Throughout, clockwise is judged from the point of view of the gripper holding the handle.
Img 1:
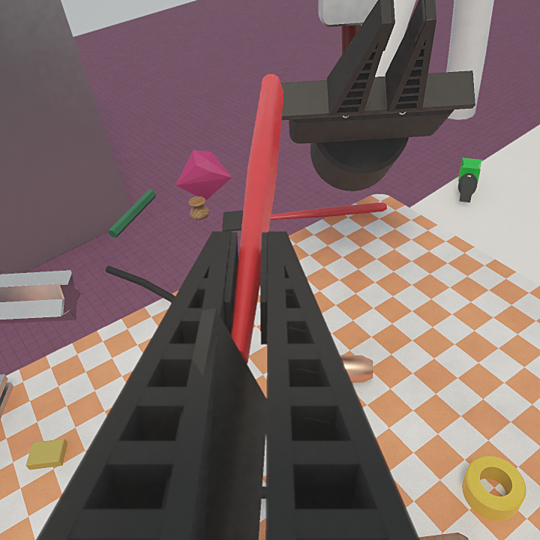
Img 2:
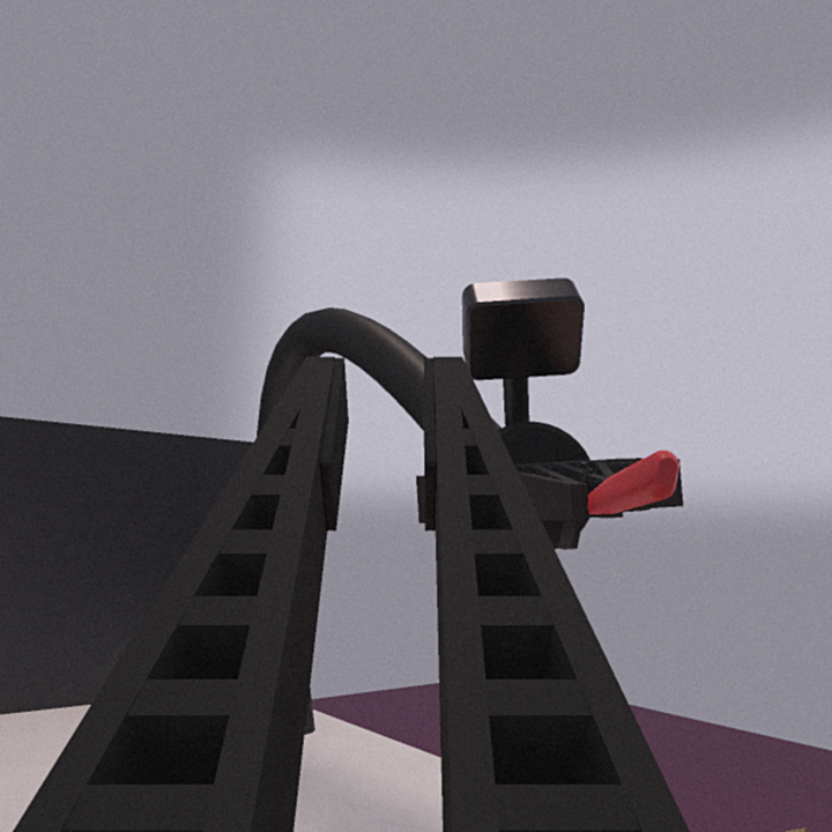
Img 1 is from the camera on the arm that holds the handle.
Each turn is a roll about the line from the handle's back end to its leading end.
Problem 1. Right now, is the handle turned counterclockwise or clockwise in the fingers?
Counterclockwise
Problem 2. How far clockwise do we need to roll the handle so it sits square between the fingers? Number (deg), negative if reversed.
17
